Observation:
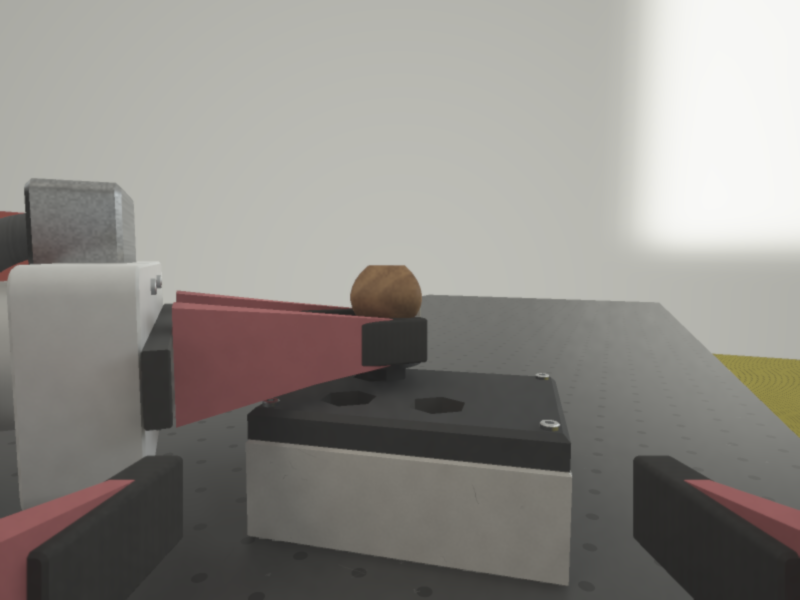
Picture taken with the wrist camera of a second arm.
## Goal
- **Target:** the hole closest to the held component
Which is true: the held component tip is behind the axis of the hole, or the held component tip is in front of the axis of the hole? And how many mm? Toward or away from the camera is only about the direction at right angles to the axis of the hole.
in front, 4 mm

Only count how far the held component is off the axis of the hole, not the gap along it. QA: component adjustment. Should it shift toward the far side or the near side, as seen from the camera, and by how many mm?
Far side, 4 mm

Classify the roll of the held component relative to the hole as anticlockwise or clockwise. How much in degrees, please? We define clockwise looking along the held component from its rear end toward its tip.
anticlockwise, 14°

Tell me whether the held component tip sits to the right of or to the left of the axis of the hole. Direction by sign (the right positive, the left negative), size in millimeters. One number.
4

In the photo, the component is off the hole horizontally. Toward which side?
The right side

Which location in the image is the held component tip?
(387, 376)

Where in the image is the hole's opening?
(376, 375)

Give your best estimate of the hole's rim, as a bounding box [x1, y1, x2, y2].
[354, 370, 399, 381]

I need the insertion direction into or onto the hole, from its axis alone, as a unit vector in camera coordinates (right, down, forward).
[0.00, 1.00, 0.08]

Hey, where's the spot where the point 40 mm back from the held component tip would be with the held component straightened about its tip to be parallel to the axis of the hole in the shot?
(387, 277)

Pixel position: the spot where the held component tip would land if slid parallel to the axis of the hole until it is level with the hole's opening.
(387, 377)
